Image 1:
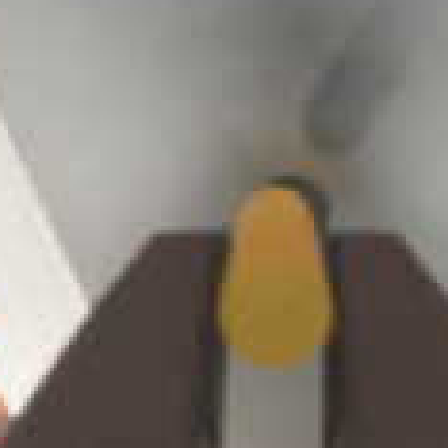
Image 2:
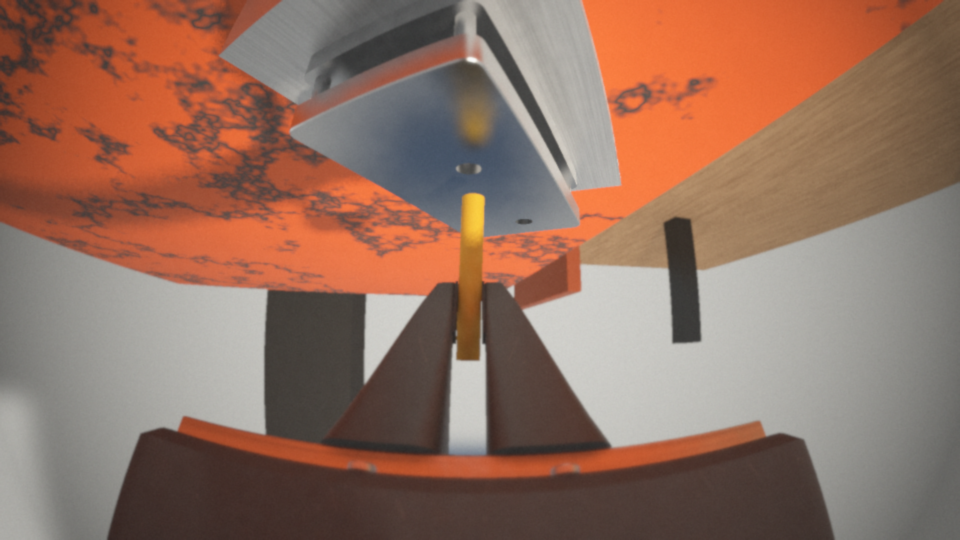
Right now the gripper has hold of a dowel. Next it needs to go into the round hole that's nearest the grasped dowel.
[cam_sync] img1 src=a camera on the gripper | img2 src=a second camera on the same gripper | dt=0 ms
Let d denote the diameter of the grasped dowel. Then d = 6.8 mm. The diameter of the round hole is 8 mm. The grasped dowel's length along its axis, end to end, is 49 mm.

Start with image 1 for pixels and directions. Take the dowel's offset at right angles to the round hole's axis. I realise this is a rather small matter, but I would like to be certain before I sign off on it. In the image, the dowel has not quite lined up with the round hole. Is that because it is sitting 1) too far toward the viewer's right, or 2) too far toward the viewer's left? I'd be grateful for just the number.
2
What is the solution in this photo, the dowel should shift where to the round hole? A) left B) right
B
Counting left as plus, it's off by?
1.5 mm
